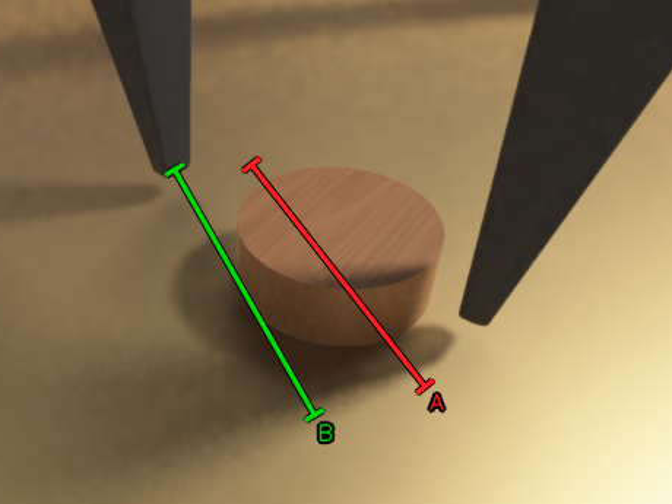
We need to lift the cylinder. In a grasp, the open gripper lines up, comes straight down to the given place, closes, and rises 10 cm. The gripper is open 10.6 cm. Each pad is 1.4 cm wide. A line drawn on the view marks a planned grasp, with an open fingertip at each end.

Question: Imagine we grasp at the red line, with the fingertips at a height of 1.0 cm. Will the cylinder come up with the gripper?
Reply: Yes.
